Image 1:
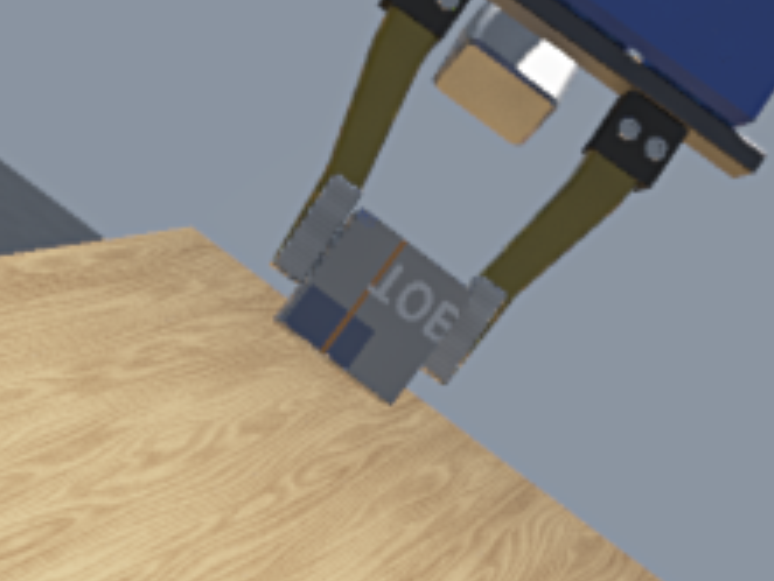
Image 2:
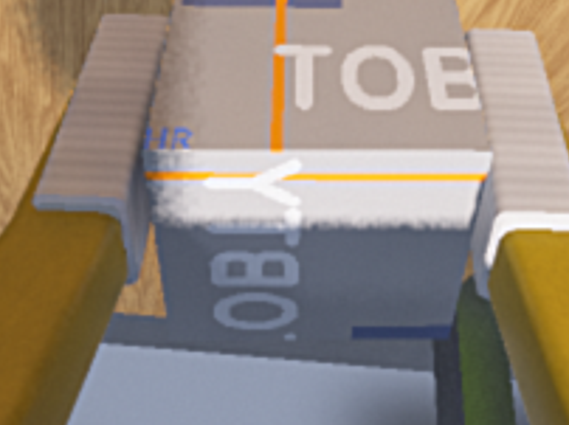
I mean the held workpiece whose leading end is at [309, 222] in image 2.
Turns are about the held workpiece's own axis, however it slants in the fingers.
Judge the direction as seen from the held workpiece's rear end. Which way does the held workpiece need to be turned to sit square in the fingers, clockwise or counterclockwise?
Clockwise

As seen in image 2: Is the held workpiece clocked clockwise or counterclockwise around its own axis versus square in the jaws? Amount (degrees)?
Counterclockwise, 3 deg
